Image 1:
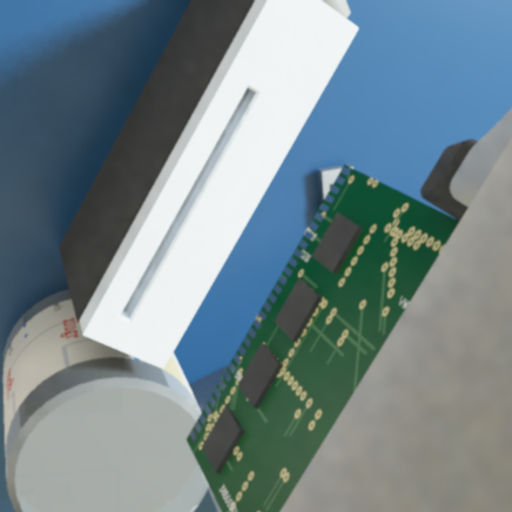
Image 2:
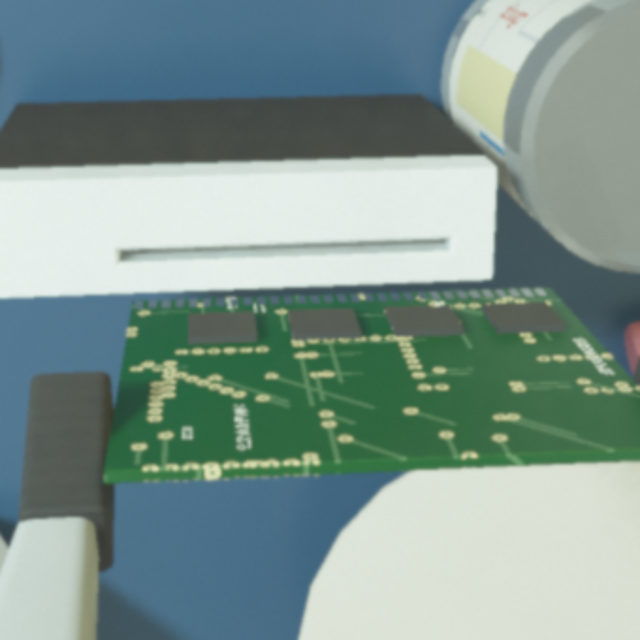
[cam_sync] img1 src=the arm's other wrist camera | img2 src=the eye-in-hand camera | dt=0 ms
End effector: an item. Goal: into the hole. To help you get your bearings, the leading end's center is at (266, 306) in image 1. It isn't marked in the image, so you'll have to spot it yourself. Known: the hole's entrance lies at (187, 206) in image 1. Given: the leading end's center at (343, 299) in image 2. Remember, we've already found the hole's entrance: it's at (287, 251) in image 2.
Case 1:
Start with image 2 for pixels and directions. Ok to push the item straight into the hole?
Not yet. Move the item 6 mm to the left and 7 mm further from the camera. Then push it straight in.
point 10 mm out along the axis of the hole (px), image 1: (195, 217)
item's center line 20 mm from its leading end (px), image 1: (300, 343)
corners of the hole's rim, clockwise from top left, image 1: (247, 87), (256, 93), (129, 319), (120, 315)
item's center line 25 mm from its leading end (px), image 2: (364, 356)
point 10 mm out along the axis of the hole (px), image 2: (292, 267)
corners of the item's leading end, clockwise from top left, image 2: (139, 300), (542, 287), (542, 297), (140, 310)
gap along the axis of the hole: 52 mm
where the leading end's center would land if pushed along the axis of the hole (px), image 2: (306, 208)
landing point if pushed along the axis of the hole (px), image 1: (208, 235)

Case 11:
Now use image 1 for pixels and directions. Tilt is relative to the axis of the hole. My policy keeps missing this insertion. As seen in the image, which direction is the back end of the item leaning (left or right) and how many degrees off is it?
Right, 2 degrees

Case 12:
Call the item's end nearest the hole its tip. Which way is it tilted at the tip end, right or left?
left

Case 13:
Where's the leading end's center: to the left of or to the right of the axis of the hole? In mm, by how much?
right, 5 mm

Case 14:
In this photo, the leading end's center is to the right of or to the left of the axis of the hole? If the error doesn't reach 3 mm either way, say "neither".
right
